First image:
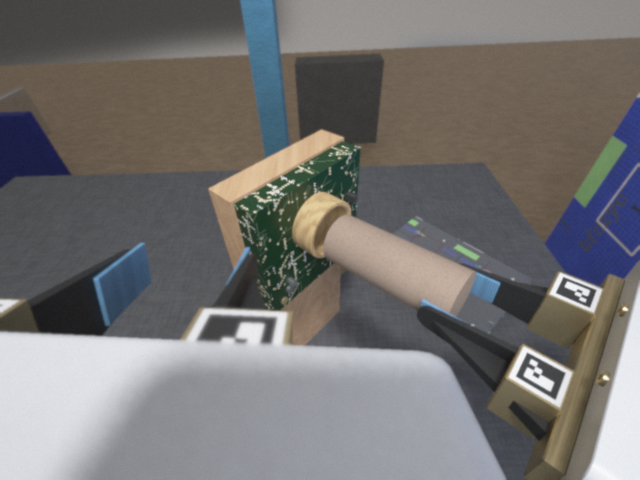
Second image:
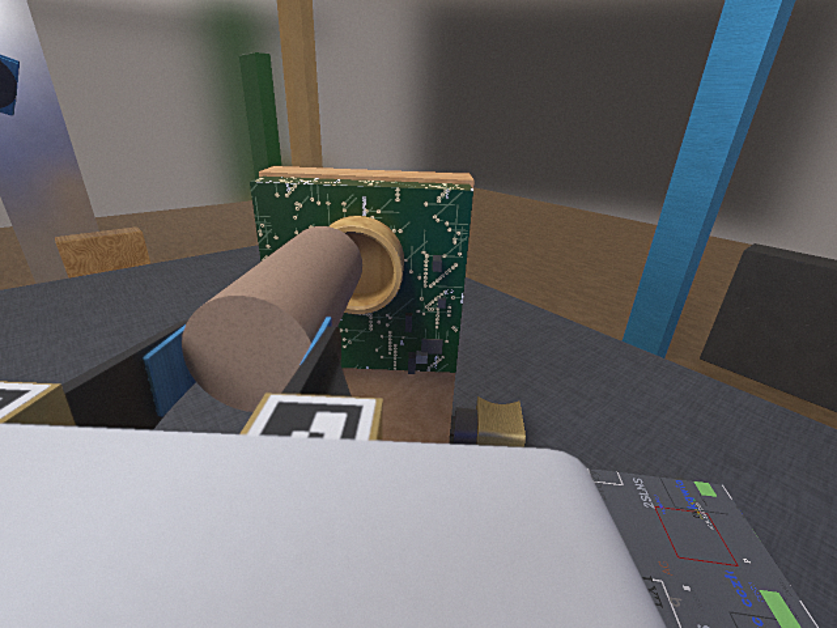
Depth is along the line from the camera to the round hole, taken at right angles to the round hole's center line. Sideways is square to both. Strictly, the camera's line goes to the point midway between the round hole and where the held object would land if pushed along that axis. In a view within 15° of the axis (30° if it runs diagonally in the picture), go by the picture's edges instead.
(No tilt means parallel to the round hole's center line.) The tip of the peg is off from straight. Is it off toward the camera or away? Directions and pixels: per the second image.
away
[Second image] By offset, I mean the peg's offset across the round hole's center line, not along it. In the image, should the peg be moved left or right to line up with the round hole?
Right
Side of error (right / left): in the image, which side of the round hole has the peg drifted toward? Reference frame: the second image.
Left
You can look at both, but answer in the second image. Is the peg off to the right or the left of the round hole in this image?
The left
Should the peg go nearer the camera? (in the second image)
No
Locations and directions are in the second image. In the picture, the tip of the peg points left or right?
right
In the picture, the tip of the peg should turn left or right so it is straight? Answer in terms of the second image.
left
